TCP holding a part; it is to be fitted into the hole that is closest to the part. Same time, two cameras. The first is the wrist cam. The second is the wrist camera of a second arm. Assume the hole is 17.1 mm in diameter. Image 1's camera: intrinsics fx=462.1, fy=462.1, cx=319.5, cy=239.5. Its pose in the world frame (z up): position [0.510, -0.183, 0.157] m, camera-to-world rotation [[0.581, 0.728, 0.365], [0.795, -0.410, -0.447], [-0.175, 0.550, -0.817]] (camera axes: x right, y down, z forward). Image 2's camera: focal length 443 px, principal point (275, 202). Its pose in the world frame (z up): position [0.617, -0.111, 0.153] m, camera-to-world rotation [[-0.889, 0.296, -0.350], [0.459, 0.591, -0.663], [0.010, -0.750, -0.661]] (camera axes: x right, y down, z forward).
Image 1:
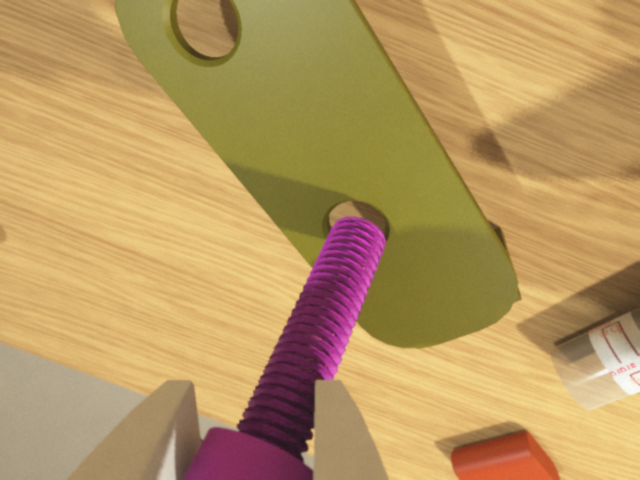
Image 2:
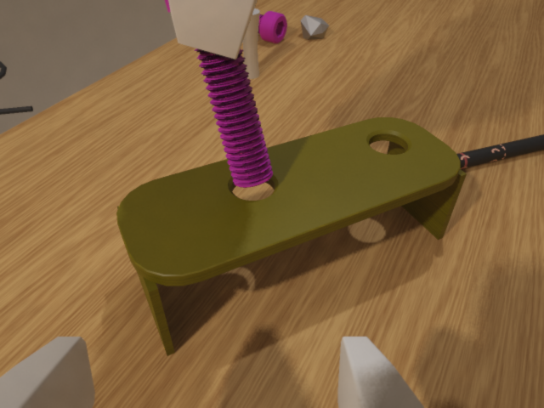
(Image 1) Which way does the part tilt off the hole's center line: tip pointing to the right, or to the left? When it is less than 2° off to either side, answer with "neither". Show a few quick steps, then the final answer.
Tip at (359, 235)
50 mm back along its center line: (289, 398)
If it were straight, that would be at (331, 375)
The difference has a component of 39.0 px to the left
At about 4.87 px/mm, that's 39.0 / 4.87 = 8.0 mm
Its tail end leans asin(8.0 / 50) = 9° that way, so its tip points to the right
=> right
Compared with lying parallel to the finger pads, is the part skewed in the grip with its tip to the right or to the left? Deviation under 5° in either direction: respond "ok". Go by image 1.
right
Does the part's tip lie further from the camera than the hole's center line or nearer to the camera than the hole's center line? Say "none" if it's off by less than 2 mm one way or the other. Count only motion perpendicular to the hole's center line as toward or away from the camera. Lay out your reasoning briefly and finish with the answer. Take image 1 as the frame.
Image 1: tip at (359, 235), hole at (355, 229)
Image 2: tip at (253, 178), hole at (253, 183)
Let g be the gap along the axis, d the offset away from image 1's camera, and s the offset to the right in image 1
s ≈ 1.4 mm
In image 1 it looks 1.5 mm out along the axis: 0.54 g + 0.84 d - 0.01 s = 1.5
In image 2 it looks 2.0 mm out along the axis: 0.78 g + 0.21 d - 0.59 s = 2.0
Solving: g = 3.8 mm, d = -0.6 mm
=> none
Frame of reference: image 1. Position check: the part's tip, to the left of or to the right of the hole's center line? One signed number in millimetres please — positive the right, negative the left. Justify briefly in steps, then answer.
Tip at (359, 235), hole at (355, 229)
Gap along the axis ≈ 3.8 mm
Pushed straight in, it lands at (360, 228)
Its miss has a component of 4.9 px to the right
Scale that way ≈ 3.47 px/mm
Offset = 4.9 / 3.47 = 1.4 mm
=> 1.4
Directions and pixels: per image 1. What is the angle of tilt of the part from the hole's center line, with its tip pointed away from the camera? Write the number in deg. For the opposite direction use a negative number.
-16
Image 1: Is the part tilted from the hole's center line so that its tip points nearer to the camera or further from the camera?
nearer
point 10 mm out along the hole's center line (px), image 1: (351, 248)
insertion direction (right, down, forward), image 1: [0.18, -0.55, 0.82]
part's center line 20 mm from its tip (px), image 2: (240, 129)
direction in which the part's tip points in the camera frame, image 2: [0.22, 0.86, 0.45]
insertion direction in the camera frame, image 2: [-0.01, 0.75, 0.66]
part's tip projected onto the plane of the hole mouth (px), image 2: (253, 186)
